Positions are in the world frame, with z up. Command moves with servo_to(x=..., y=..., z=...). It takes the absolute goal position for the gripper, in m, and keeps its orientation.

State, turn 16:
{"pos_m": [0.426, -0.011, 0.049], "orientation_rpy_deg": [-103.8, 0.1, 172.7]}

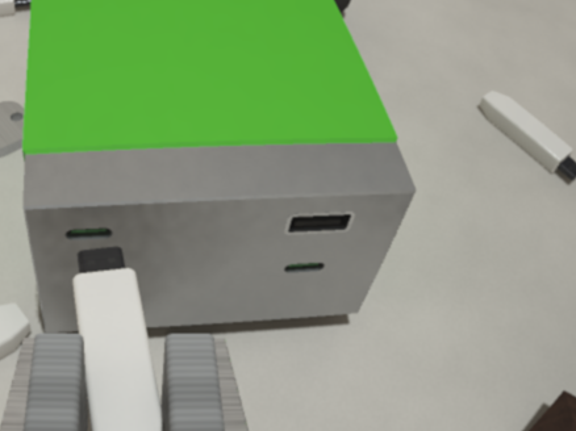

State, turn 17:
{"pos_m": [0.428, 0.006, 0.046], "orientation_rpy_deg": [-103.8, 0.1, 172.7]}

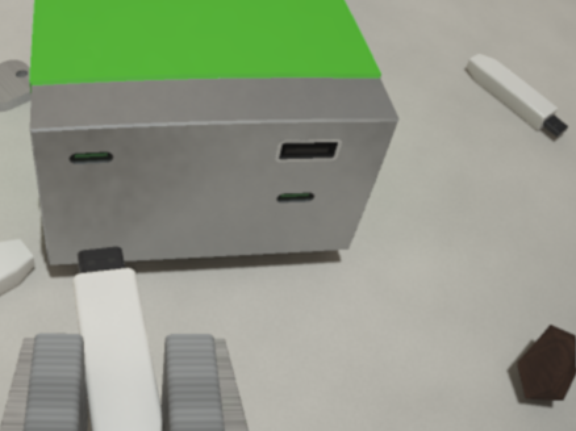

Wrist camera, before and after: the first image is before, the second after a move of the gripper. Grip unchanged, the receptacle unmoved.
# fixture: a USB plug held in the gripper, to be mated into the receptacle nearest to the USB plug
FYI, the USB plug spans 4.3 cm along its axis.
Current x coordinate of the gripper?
0.428 m
